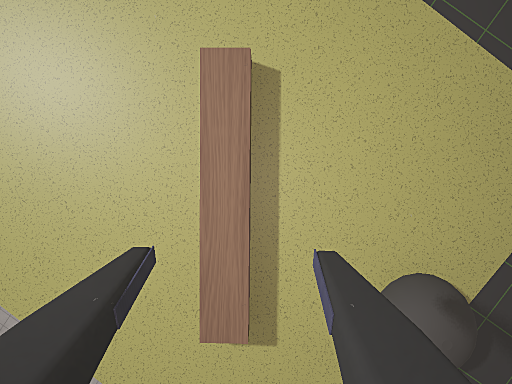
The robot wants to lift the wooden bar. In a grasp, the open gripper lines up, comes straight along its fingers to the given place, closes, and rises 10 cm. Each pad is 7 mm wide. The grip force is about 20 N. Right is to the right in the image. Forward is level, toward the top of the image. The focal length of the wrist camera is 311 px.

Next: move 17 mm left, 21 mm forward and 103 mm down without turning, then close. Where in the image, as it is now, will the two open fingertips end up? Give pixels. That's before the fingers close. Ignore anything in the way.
(180, 188) and (264, 190)

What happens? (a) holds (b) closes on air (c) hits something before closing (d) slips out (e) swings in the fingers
a

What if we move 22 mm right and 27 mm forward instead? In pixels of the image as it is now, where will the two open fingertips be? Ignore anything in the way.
(213, 181) and (374, 183)

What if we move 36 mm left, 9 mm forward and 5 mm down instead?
(65, 226) and (215, 229)
